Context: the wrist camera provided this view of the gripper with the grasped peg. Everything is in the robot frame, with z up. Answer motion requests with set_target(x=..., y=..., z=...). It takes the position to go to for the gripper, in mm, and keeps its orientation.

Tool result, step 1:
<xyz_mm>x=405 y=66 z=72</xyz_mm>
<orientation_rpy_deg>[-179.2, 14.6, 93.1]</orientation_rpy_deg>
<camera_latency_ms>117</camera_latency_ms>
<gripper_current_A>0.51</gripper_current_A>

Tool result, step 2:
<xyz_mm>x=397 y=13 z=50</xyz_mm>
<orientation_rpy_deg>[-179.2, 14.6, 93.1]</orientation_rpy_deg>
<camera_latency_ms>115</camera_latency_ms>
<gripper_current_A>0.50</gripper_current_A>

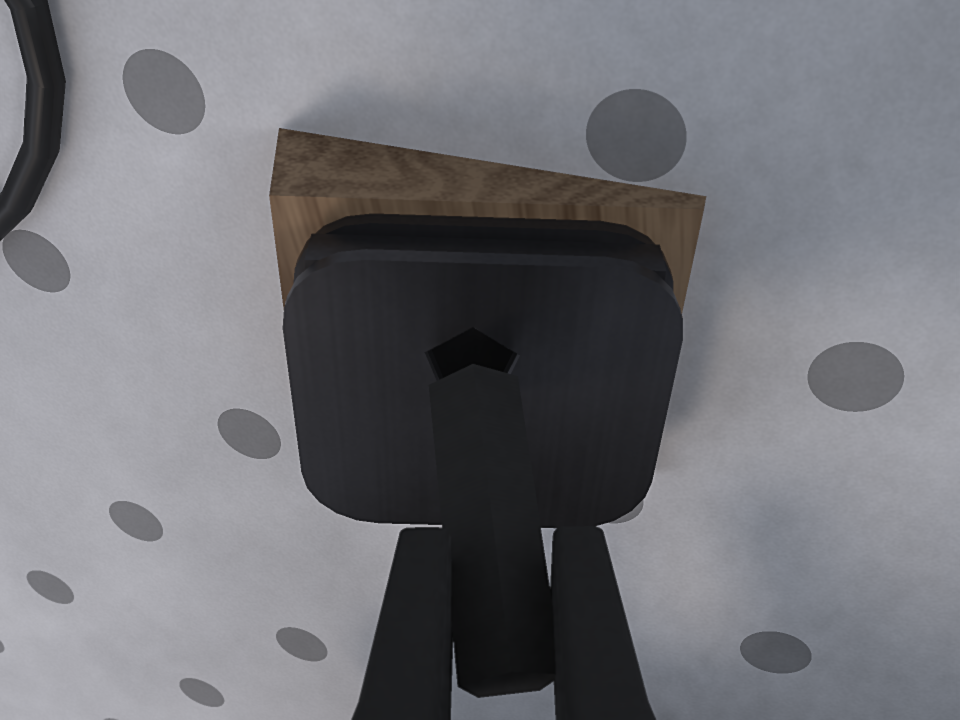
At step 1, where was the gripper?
x=405 y=66 z=72
